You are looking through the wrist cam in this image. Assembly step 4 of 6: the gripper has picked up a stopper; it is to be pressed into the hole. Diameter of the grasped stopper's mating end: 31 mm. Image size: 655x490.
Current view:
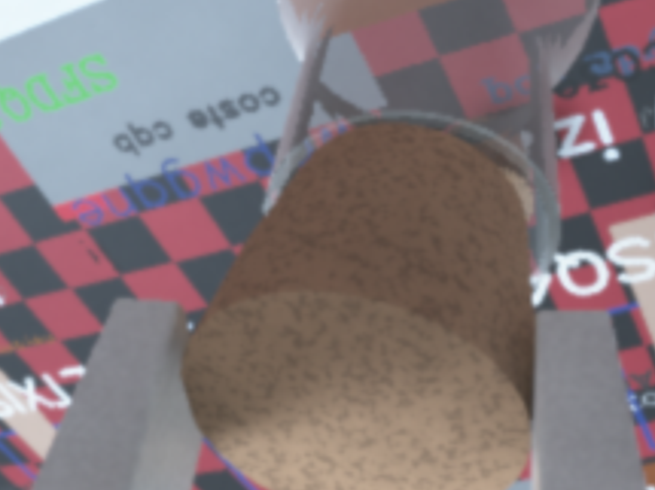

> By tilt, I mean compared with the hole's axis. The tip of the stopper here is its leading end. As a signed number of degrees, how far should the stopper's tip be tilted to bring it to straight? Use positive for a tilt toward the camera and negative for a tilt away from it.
+2.3°
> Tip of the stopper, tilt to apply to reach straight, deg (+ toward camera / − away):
2.3°
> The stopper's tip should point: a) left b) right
a
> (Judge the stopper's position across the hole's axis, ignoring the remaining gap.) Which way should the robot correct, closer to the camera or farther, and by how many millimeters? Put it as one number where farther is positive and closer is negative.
+3.3 mm
